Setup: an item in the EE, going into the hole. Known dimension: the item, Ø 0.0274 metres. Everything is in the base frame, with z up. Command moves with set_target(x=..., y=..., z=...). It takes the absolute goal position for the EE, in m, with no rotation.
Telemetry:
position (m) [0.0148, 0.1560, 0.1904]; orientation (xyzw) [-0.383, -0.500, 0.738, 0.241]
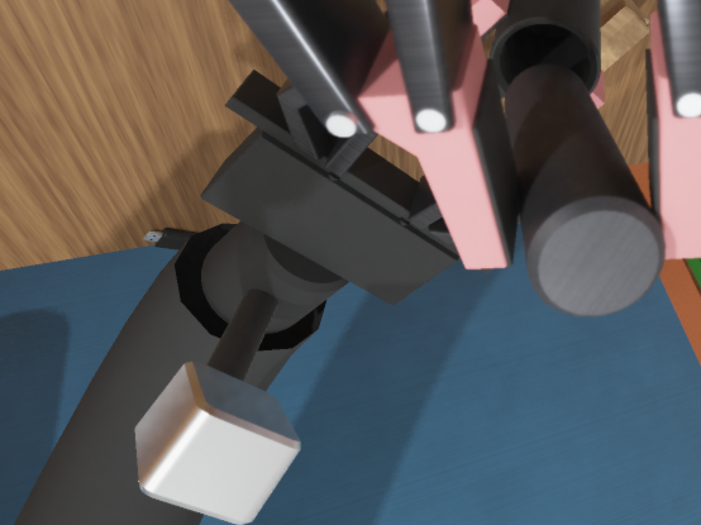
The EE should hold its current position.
set_target(x=0.0148, y=0.1560, z=0.1904)
